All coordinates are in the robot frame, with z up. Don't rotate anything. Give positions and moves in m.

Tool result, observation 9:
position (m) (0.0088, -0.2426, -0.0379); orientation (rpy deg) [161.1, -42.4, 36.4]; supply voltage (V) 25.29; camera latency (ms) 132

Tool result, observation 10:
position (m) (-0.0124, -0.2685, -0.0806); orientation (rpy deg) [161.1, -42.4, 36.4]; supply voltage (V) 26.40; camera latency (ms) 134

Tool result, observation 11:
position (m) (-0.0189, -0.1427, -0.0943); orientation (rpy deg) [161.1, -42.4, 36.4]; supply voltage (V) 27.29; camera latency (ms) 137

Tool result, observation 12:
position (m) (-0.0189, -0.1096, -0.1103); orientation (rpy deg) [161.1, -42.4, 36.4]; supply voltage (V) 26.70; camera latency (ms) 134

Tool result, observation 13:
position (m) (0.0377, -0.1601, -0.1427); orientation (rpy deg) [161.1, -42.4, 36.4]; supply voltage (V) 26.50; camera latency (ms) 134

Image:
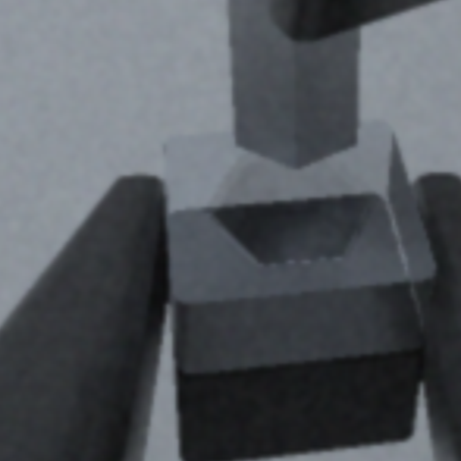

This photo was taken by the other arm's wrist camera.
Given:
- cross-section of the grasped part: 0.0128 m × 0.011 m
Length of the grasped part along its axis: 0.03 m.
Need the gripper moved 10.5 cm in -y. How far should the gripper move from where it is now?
(0.0000, -0.1050, 0.0000)
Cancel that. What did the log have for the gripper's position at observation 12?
(-0.0189, -0.1096, -0.1103)
